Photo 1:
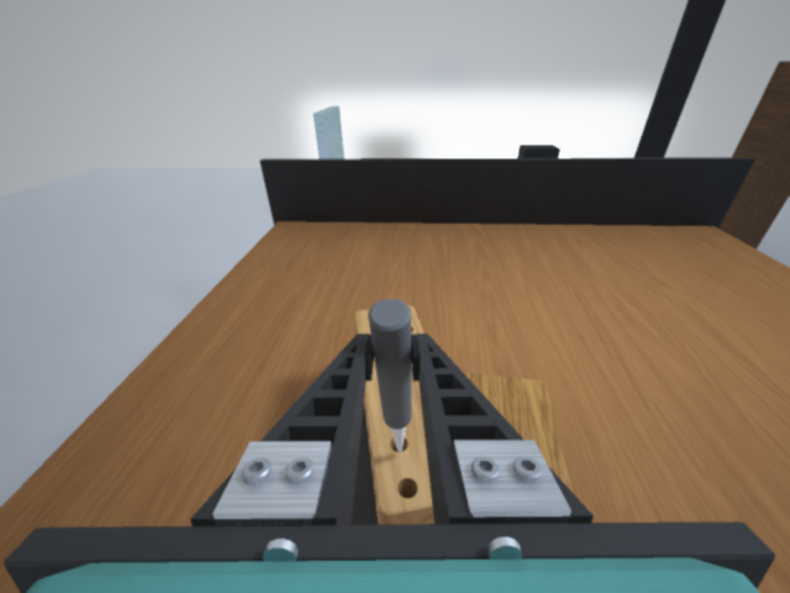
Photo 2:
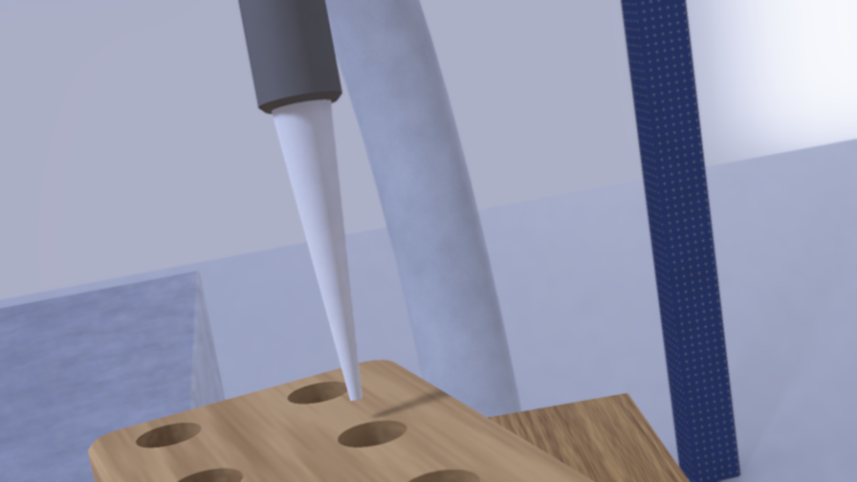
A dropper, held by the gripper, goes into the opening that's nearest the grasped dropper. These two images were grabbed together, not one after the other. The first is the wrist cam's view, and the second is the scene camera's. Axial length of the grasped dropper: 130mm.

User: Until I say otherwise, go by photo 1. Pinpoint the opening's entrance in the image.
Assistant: (399,443)
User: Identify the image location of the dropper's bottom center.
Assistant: (400,451)
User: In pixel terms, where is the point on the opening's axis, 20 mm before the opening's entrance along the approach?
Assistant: (398,424)
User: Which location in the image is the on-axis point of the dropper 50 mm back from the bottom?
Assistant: (397,416)
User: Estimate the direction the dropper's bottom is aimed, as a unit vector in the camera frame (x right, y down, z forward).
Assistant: [0.04, 0.69, 0.72]
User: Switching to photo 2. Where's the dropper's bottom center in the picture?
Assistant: (356,399)
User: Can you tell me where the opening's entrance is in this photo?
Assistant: (372,433)
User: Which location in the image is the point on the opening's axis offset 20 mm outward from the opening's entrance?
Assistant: (351,316)
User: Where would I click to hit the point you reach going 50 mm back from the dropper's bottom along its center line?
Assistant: (301,107)
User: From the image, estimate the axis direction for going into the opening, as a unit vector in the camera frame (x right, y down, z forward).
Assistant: [0.16, 0.97, 0.21]
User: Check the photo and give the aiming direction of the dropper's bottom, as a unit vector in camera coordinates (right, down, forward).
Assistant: [0.18, 0.98, -0.01]
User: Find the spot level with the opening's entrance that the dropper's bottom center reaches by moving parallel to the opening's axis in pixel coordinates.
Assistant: (360,419)
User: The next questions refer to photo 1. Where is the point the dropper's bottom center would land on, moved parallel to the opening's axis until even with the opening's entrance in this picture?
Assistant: (400,455)
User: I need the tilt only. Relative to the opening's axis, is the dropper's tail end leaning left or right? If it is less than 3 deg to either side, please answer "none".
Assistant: none
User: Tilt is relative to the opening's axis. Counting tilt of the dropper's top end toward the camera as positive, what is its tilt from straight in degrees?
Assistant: 13°
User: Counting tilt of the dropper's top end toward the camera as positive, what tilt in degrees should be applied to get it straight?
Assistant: -13°
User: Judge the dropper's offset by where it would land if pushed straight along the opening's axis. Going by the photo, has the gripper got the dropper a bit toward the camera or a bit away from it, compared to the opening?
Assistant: A bit toward the camera, 7.8 mm.
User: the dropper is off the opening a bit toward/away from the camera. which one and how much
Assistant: toward, 7.8 mm
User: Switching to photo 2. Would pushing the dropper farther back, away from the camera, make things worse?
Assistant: Yes
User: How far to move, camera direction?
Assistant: 7.7 mm toward the camera.
